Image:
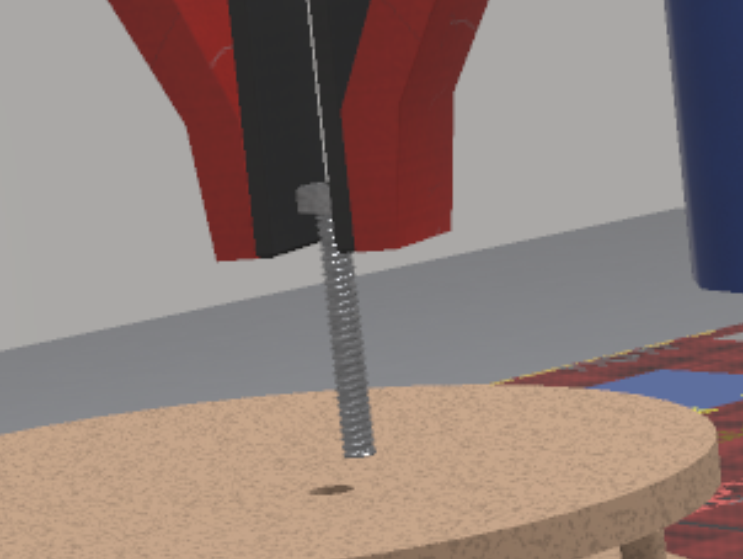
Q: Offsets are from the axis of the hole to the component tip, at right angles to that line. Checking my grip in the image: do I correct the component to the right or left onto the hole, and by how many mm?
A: Left, 3.8 mm
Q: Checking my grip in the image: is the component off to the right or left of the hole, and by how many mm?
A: Right, 3.8 mm
